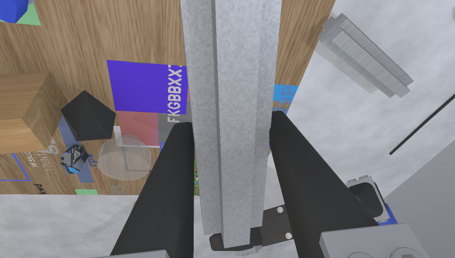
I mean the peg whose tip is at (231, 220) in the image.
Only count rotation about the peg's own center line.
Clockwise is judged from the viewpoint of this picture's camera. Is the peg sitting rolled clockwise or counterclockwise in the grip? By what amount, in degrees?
counterclockwise, 7 degrees
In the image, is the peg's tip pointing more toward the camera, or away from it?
away
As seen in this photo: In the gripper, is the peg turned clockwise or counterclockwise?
counterclockwise
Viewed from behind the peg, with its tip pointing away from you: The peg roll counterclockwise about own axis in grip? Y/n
yes
